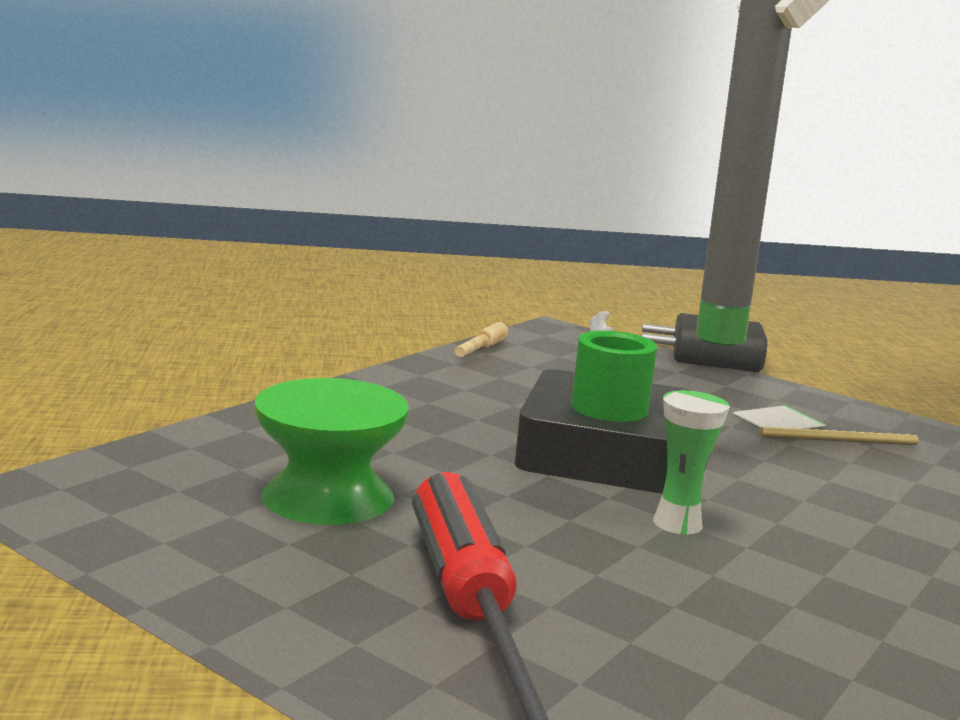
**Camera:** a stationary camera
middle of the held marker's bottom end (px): (720, 339)
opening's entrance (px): (617, 341)
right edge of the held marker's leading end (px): (742, 342)
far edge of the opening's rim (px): (620, 334)
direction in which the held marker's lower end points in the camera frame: [-0.07, 0.95, 0.30]
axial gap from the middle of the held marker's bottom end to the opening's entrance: 1.5 mm
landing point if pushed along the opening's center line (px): (719, 343)
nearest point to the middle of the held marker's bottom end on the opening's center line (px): (618, 337)
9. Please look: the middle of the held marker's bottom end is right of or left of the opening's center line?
right
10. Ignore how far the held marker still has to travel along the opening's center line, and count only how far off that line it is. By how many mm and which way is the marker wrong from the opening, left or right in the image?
37.2 mm right
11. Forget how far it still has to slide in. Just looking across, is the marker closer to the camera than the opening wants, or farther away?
farther away
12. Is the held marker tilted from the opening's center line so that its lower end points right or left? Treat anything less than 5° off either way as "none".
none
